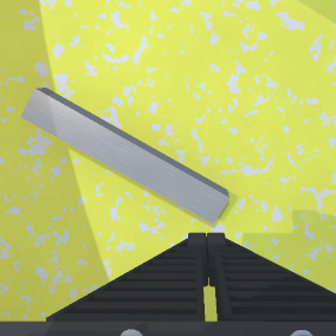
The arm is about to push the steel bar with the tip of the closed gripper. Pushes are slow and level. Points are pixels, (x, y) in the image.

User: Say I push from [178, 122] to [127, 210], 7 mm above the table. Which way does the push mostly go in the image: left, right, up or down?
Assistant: down

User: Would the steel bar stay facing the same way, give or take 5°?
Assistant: No.
